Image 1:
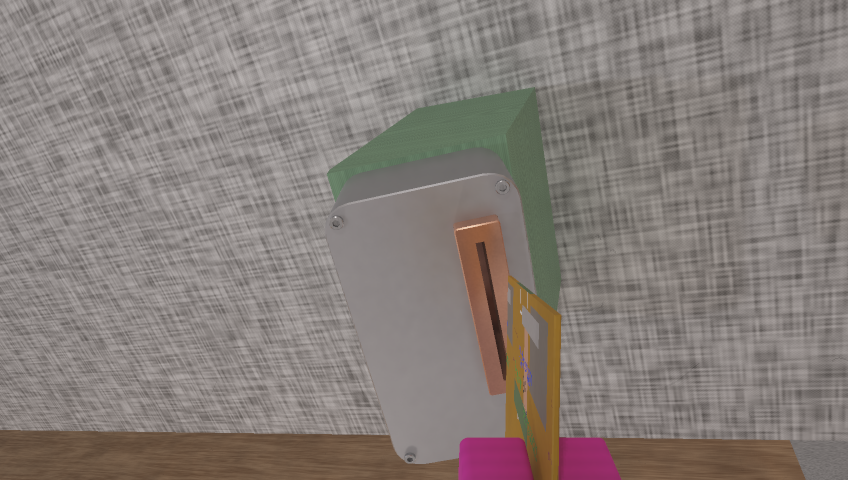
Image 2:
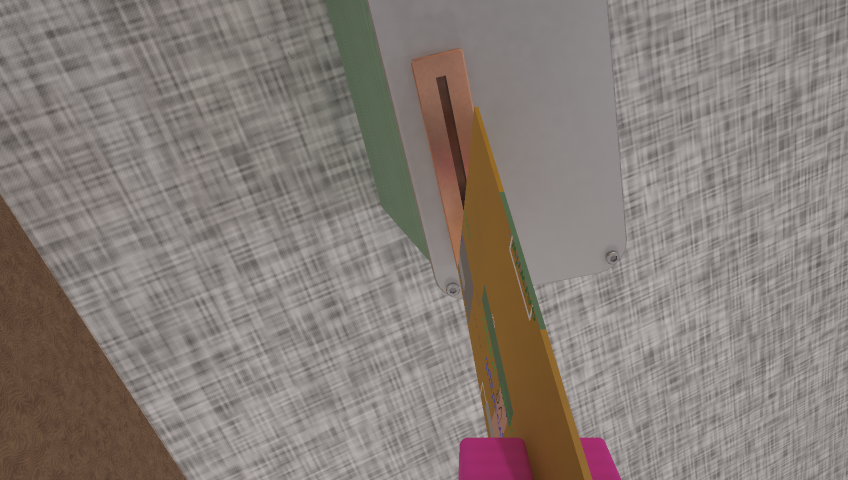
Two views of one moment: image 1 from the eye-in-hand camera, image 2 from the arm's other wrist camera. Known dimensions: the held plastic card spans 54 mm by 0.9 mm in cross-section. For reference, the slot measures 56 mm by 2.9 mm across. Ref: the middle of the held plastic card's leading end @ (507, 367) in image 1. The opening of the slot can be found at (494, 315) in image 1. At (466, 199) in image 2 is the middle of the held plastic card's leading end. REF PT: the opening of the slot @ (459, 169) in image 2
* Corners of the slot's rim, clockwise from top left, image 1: (475, 243), (484, 241), (511, 379), (503, 380)
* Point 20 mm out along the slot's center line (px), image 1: (502, 349)
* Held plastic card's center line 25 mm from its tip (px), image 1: (514, 392)
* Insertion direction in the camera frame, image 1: [0.00, -0.39, 0.92]
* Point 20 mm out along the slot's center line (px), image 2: (464, 189)
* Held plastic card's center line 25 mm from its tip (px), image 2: (483, 275)
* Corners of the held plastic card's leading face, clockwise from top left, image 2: (473, 111), (477, 111), (461, 266), (457, 266)
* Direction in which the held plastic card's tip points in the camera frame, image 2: [-0.09, -0.72, 0.69]
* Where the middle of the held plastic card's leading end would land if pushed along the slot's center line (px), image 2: (459, 169)
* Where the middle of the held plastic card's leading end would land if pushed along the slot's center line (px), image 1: (495, 315)

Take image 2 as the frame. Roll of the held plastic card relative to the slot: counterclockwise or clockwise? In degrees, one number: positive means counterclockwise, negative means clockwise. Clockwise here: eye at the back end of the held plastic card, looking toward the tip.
-13

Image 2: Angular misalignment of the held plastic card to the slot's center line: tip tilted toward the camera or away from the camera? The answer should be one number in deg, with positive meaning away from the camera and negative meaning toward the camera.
-24

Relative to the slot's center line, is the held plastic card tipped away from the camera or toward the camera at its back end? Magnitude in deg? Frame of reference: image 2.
24° away

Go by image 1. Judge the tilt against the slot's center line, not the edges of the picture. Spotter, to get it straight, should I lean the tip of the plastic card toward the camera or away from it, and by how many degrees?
Toward the camera, 24°

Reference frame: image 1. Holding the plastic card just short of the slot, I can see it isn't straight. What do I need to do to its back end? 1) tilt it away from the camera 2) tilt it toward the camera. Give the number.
1
